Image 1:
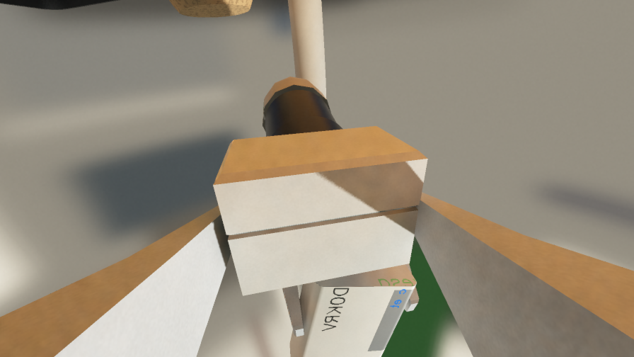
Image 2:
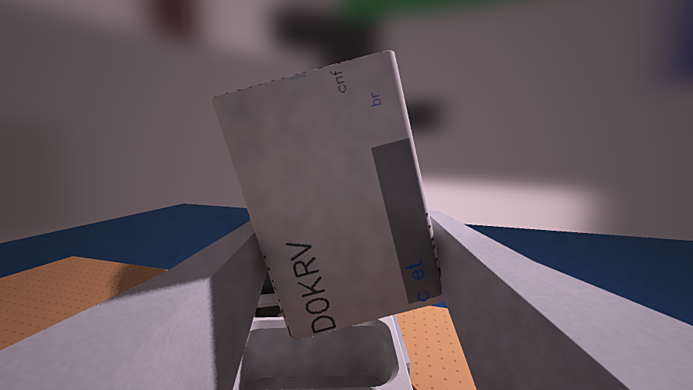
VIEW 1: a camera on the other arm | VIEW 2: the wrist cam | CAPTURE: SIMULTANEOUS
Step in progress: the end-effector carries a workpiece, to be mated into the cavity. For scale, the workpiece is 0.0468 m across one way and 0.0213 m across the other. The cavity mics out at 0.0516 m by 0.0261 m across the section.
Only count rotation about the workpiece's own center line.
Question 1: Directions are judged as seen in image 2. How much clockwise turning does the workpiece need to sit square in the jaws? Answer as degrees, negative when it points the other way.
2
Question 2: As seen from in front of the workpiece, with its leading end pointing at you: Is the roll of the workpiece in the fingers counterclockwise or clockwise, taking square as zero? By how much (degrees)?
2° clockwise
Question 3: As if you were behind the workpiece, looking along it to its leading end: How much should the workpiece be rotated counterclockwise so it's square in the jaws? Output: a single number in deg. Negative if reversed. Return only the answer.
-2
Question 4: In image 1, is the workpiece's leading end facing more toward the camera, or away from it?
toward
